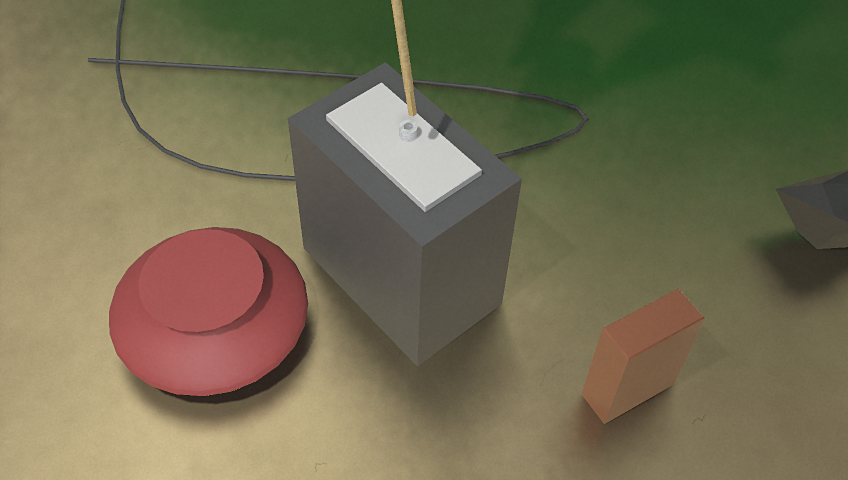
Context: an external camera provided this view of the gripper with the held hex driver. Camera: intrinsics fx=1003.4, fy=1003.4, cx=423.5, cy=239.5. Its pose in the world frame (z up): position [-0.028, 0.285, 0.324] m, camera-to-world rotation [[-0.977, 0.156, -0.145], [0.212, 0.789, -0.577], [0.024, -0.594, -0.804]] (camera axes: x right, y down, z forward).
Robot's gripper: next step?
Swing the held hex driver's rear end 8 degrees right and 12 degrees towards the camera, pivoting on its tip. Turn it 2 degrees counterclockwise, as seen from its rear end. Shift the held hex driver 1.5 mm left and 8.5 mm away from the camera. Then slide it straight in.
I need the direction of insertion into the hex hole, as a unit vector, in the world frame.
[0.00, 0.00, -1.00]
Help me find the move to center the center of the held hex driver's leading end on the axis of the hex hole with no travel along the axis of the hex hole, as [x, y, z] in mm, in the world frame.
[-0.4, -8.6, 0.0]
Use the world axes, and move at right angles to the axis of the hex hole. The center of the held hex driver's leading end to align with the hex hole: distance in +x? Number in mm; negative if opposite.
-0.4
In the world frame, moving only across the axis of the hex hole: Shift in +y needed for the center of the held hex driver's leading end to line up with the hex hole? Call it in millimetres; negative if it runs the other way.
-8.6
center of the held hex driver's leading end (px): (412, 114)
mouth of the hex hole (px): (408, 126)
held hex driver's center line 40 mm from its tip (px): (398, 13)
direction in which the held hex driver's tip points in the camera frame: [0.11, 0.74, 0.66]
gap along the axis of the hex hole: 15.5 mm
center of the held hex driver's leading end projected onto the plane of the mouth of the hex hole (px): (412, 143)
